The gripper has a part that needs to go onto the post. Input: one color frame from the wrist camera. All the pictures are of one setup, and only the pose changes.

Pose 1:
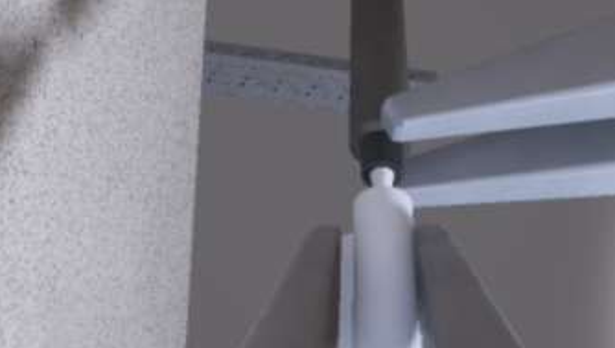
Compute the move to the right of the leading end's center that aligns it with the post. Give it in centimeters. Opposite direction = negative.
0.00

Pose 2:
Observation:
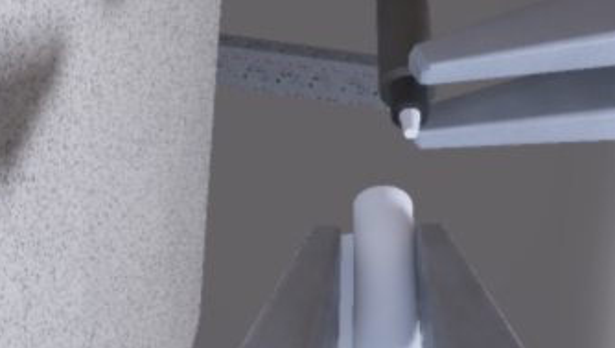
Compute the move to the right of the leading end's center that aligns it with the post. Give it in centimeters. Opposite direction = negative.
0.71
